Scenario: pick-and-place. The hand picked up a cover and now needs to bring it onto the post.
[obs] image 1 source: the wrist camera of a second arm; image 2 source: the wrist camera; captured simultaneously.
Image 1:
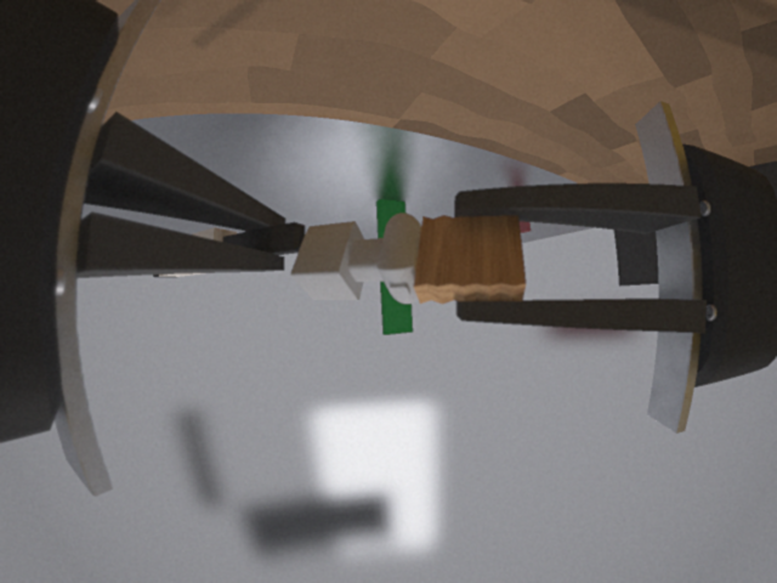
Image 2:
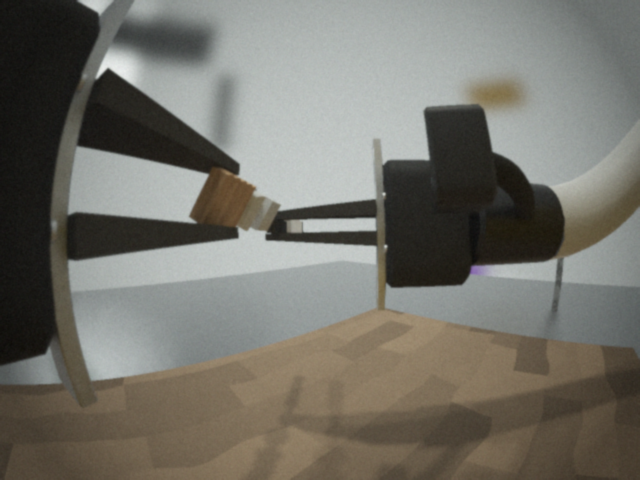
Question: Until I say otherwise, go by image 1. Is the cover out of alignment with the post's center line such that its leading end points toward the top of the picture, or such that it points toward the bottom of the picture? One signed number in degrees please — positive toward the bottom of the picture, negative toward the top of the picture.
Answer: -1
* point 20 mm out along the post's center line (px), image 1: (352, 230)
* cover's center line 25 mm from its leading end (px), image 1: (377, 259)
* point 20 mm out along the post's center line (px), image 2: (260, 223)
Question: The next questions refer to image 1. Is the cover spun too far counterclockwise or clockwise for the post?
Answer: Clockwise
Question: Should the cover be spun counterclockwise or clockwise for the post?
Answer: Counterclockwise
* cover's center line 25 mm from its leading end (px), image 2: (248, 208)
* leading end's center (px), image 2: (264, 212)
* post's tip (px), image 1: (302, 236)
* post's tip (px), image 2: (269, 225)
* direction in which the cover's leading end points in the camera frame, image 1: [-0.95, 0.00, 0.30]
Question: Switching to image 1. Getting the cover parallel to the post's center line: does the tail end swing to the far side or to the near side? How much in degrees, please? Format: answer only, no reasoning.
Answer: 3 deg to the near side
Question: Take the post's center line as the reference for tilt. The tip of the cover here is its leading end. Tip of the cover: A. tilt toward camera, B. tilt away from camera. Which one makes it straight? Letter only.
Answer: B
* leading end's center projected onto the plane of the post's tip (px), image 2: (264, 212)
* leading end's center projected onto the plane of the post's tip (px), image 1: (309, 263)
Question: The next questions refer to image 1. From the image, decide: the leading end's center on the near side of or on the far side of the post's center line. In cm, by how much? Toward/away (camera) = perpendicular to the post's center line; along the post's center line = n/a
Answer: 0.22 cm to the far side
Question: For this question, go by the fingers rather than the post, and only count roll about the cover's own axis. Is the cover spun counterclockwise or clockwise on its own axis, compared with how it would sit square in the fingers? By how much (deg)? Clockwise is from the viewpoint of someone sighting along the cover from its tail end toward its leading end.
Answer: 31 deg clockwise
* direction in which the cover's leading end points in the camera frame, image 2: [0.12, -0.01, 0.99]
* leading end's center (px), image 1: (310, 263)
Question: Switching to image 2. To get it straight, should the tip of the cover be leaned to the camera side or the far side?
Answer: Lean it 4° to the far side.
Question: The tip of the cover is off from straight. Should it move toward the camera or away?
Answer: away
